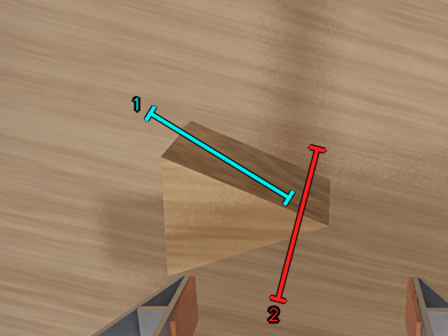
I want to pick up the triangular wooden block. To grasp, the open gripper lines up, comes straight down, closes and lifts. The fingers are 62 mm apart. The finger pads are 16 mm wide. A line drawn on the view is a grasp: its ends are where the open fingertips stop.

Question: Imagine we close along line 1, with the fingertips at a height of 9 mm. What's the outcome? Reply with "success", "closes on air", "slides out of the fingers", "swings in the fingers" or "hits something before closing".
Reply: hits something before closing
